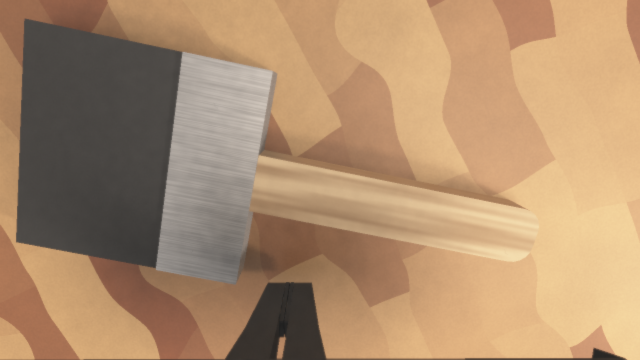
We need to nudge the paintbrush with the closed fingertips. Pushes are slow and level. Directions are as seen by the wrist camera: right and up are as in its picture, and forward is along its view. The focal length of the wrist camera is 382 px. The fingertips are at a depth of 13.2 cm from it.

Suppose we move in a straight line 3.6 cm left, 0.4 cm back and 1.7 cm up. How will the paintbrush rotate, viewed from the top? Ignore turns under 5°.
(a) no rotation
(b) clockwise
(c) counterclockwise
b
